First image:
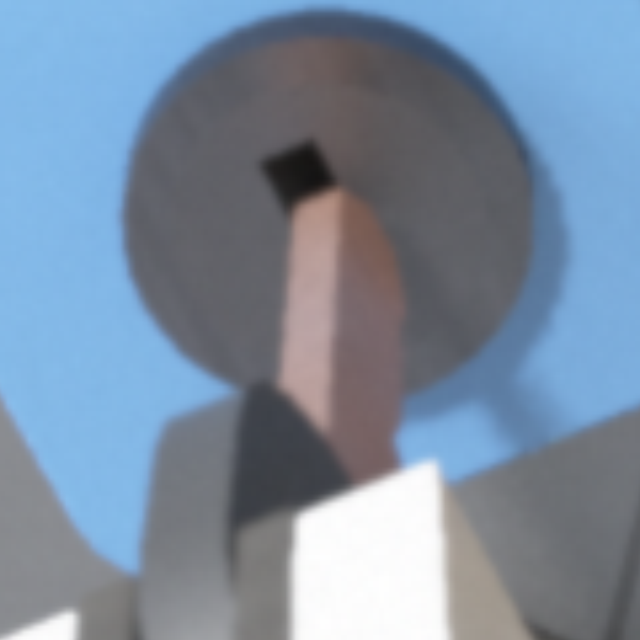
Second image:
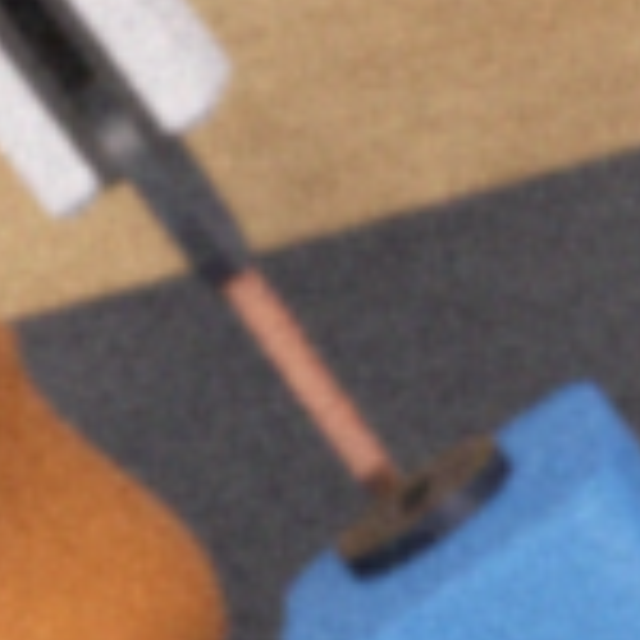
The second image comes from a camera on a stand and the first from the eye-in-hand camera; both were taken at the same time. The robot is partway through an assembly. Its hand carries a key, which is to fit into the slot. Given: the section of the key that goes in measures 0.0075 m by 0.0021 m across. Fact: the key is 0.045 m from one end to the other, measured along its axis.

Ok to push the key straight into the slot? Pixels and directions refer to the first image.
Not yet. Move the key 0.14 cm left and 0.06 cm away from the camera. Then guide it straight in.
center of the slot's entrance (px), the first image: [327, 227]
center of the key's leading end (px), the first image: [359, 237]
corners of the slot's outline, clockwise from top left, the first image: [256, 161], [314, 136], [397, 292], [340, 316]
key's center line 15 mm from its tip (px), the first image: [350, 428]
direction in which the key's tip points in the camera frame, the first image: [0.05, -0.29, 0.95]
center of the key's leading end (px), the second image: [388, 488]
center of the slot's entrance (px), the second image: [415, 496]
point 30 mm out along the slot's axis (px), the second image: [213, 226]
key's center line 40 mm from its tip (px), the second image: [127, 119]
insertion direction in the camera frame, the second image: [0.60, 0.78, 0.17]
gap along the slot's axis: 0.20 cm
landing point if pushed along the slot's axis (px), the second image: [401, 505]
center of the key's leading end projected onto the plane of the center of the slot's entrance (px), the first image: [359, 215]
